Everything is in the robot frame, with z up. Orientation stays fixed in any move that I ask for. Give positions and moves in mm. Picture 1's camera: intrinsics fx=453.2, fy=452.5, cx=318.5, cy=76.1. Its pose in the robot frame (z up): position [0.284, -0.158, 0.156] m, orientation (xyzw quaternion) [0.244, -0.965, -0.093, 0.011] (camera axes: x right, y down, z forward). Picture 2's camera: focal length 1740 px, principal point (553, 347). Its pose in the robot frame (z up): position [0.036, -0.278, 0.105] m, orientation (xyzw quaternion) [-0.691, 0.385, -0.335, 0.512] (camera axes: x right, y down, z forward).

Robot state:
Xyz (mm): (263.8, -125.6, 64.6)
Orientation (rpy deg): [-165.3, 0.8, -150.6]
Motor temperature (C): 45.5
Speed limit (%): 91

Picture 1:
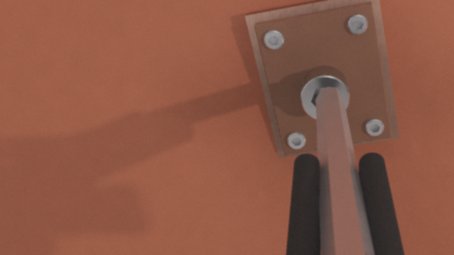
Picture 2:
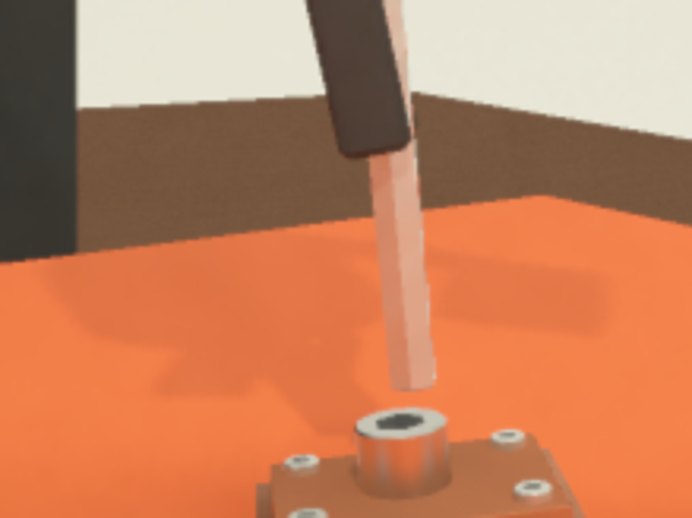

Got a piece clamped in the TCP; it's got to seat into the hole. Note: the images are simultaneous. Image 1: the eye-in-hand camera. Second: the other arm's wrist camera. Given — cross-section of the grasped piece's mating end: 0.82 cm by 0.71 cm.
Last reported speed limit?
91%

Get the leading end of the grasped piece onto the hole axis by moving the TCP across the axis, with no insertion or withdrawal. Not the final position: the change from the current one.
(-0.3, 3.1, -0.4)
